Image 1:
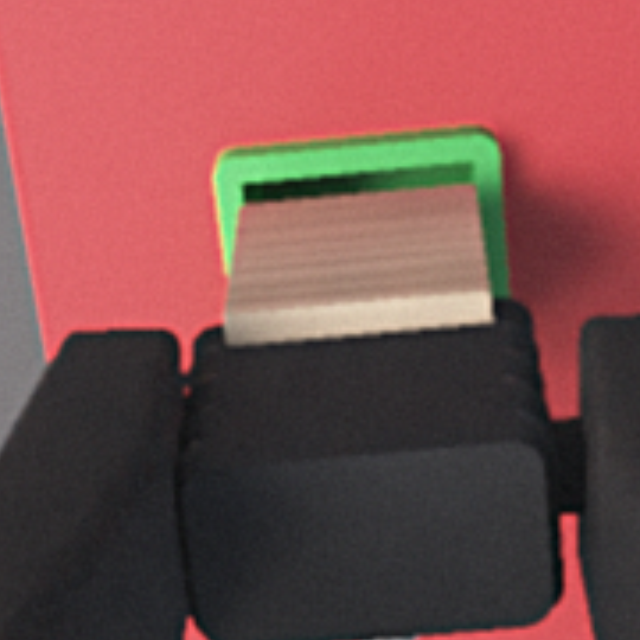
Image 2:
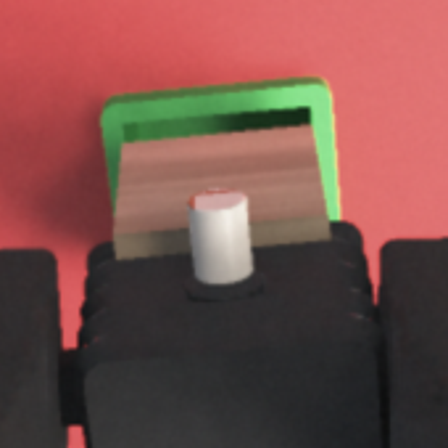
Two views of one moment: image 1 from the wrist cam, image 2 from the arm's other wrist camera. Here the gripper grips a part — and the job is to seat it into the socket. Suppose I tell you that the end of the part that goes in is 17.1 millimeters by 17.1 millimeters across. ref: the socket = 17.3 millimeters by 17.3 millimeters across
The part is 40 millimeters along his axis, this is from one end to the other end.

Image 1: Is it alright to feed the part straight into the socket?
Yes. It's lined up and straight, so slide it straight in.

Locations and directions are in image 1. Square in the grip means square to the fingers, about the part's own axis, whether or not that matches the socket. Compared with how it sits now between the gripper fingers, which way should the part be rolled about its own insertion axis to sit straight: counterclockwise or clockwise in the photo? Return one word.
clockwise

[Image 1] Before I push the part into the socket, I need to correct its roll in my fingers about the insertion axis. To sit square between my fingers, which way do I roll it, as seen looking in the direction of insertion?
Clockwise
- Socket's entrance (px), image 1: (368, 280)
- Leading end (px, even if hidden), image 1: (368, 291)
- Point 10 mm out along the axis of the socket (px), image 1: (368, 332)
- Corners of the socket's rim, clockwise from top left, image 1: (239, 182), (473, 160), (491, 373), (267, 393)
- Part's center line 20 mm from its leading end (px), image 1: (368, 405)
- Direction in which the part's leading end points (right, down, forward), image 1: [-0.01, -0.43, 0.90]
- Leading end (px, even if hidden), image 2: (226, 212)
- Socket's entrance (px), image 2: (225, 202)
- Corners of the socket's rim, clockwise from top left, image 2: (122, 123), (311, 105), (324, 278), (144, 295)
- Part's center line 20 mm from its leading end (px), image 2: (230, 307)
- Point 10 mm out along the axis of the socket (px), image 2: (227, 245)
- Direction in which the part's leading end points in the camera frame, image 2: [-0.02, -0.45, 0.90]
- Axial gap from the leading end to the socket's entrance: 2.4 mm
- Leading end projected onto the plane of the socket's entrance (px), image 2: (225, 202)
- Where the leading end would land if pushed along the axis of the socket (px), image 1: (367, 279)
